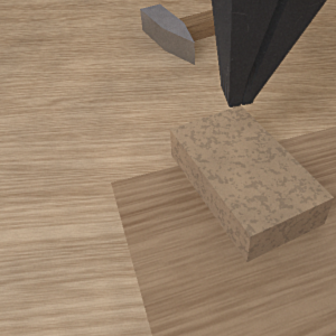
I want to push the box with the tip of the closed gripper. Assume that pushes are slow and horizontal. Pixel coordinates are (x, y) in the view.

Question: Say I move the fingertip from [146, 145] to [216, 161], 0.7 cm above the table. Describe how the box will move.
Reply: It slides, and turns clockwise by about 20° (seen from above).
